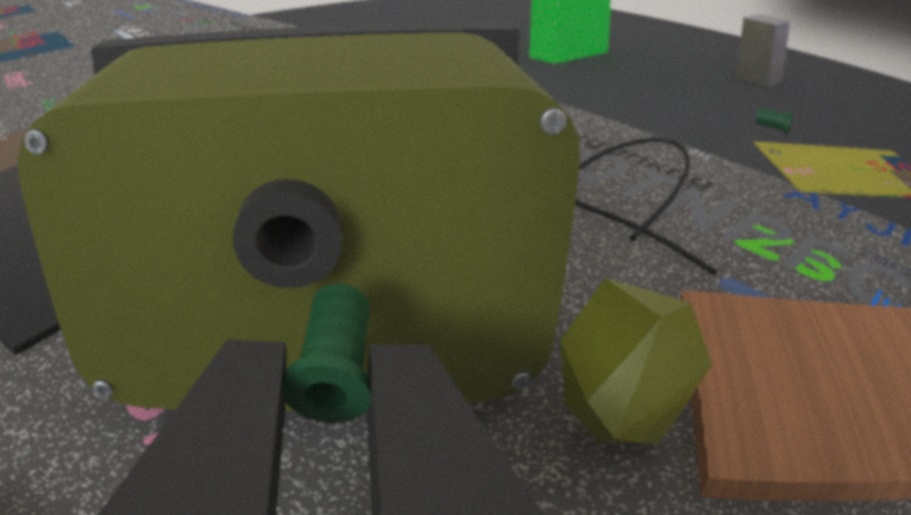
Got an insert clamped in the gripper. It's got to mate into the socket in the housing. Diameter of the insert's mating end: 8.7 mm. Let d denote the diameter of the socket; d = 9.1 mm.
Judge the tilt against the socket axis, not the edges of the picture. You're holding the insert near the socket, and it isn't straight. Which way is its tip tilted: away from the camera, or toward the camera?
toward
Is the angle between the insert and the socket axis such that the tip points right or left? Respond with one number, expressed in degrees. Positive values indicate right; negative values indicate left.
6
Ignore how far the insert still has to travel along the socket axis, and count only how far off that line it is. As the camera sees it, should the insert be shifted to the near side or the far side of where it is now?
the near side
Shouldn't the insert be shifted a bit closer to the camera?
Yes
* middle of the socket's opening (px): (286, 242)
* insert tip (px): (340, 305)
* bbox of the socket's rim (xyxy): [257, 216, 316, 267]
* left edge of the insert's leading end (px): (312, 301)
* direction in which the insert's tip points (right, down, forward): [0.10, -0.48, 0.87]
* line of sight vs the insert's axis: 42°
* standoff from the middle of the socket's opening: 5.7 mm
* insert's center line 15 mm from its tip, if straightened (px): (341, 370)
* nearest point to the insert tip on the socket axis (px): (283, 262)
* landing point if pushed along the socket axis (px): (340, 285)
